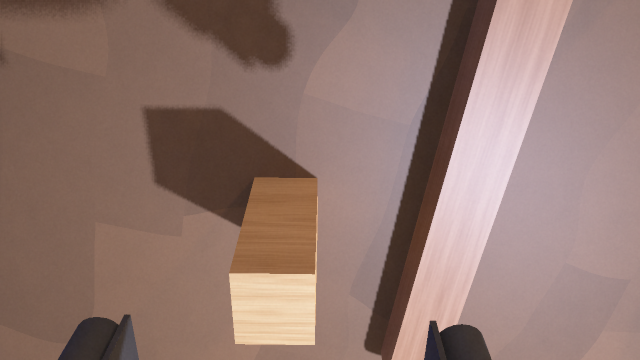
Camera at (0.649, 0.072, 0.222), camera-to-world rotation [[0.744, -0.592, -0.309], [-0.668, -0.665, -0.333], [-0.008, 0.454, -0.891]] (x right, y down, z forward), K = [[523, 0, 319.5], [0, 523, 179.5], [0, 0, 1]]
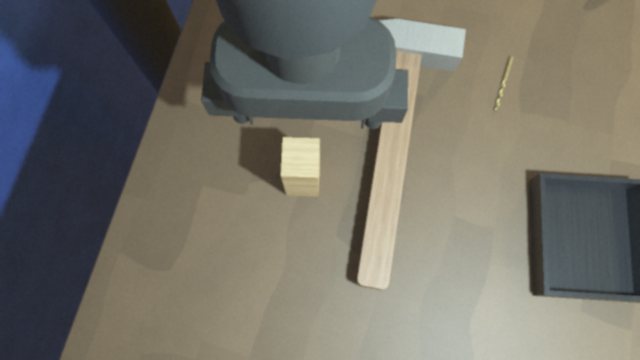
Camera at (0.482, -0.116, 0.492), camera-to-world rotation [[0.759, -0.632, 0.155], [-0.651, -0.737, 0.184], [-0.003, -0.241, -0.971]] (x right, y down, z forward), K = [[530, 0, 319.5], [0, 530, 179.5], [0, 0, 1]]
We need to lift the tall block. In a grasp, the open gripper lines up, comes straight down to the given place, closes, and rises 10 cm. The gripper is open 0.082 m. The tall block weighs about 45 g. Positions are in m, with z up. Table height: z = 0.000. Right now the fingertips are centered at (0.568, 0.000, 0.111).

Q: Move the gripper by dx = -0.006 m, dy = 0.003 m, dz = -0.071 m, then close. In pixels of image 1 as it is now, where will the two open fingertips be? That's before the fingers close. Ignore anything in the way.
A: (177, 214) and (380, 218)

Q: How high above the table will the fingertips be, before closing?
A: 0.041 m

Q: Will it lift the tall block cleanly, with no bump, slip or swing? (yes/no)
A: yes

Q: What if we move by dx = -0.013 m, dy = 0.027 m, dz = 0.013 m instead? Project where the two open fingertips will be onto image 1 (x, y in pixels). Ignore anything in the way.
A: (1, 339) and (328, 345)

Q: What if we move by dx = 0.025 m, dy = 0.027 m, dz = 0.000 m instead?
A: (114, 224) and (442, 231)

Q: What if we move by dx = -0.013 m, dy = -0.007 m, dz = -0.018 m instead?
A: (144, 329) and (397, 335)
